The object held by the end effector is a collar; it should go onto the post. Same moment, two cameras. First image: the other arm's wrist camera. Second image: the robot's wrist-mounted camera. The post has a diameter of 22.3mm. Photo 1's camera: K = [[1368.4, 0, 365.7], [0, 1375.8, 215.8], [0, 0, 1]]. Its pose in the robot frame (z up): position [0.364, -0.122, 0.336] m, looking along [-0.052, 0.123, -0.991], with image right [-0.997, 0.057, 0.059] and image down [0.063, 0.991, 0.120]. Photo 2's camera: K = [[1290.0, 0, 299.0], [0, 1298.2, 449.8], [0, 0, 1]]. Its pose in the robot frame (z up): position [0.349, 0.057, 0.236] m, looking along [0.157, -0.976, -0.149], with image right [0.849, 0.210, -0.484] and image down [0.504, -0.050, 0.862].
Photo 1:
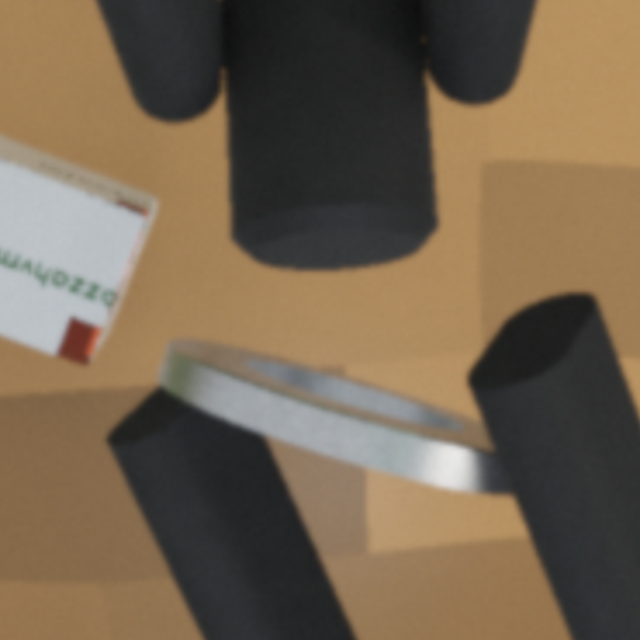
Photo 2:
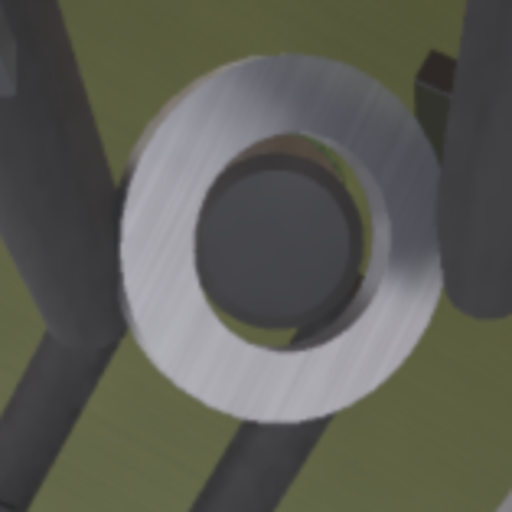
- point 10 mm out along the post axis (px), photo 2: (277, 256)
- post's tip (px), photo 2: (276, 245)
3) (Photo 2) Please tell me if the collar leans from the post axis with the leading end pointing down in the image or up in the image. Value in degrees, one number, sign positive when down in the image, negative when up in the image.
+1
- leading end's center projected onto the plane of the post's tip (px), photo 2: (279, 225)
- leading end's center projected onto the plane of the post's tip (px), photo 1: (345, 255)
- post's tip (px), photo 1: (336, 251)
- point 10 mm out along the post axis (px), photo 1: (341, 344)
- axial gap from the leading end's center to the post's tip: 14.9 mm
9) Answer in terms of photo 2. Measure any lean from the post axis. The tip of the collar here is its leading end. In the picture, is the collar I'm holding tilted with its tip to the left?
Yes
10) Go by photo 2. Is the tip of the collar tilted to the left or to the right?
The tip is tilted to the left.
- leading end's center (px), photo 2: (279, 241)
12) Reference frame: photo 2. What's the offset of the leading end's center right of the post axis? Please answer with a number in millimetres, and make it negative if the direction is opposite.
+0.3
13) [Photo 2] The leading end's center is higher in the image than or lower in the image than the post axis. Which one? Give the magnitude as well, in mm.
2.4 mm higher
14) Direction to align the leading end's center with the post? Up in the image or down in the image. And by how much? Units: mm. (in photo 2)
2.4 mm down
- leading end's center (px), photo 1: (354, 394)
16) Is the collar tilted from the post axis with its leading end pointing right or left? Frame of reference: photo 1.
right
